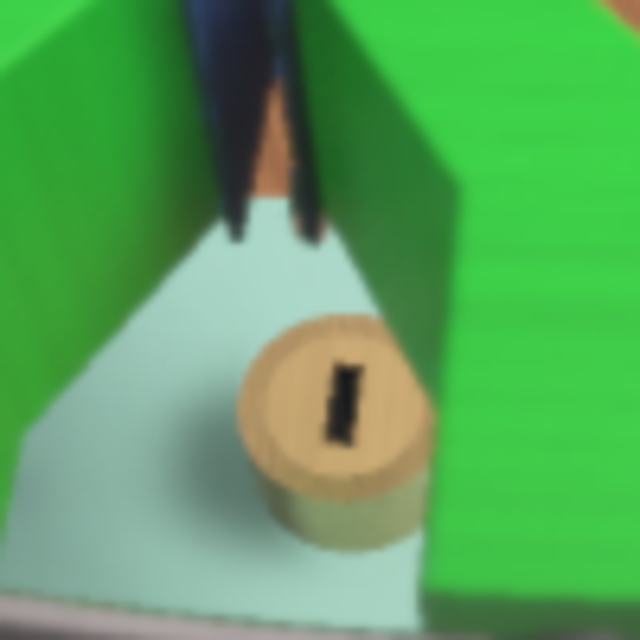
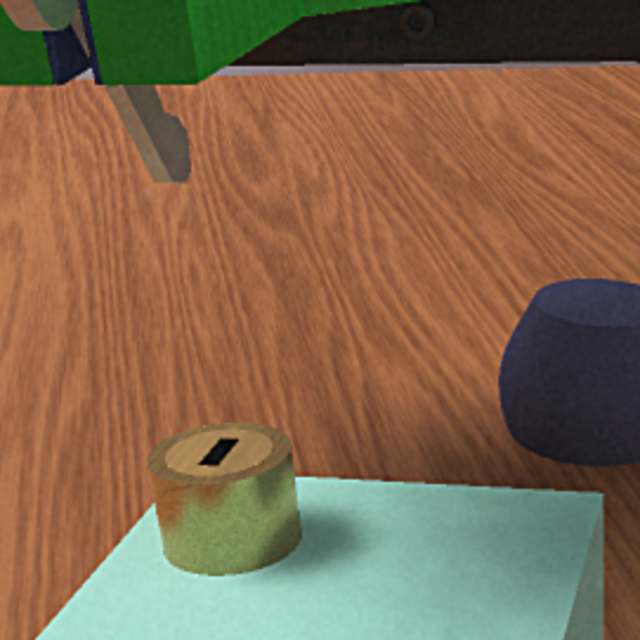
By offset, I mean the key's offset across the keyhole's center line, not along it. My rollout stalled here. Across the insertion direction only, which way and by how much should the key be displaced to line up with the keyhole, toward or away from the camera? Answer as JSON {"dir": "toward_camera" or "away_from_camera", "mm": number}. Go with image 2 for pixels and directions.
{"dir": "toward_camera", "mm": 3}

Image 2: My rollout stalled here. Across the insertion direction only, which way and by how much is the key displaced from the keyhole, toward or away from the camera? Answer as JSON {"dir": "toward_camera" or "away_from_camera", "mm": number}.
{"dir": "away_from_camera", "mm": 3}

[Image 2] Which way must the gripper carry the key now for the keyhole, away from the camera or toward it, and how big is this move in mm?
Toward the camera, 3 mm.

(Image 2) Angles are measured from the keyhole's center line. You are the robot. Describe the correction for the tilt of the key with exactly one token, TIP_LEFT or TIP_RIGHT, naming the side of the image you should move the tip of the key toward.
TIP_LEFT

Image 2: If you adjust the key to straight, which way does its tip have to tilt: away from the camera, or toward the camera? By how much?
Toward the camera, 30 degrees

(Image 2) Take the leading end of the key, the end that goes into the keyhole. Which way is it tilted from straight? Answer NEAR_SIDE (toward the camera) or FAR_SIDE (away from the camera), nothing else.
FAR_SIDE
